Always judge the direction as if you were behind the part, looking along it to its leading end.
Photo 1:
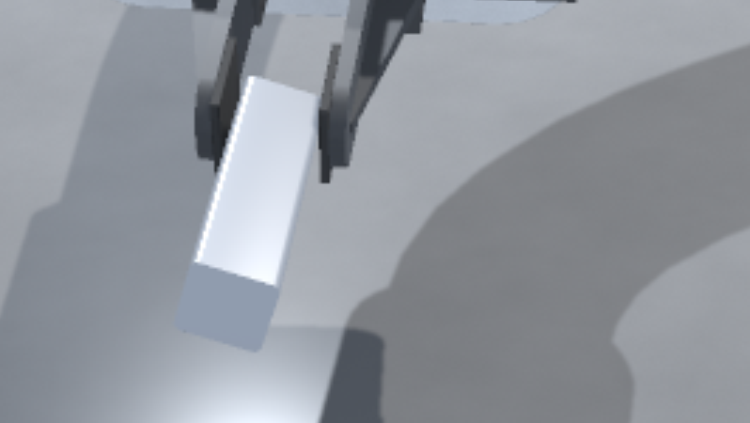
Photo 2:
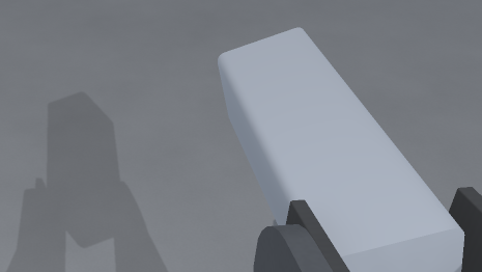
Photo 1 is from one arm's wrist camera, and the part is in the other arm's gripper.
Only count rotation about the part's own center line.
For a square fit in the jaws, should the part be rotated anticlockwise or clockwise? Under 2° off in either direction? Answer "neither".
clockwise

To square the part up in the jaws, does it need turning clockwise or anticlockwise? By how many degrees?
clockwise, 16°
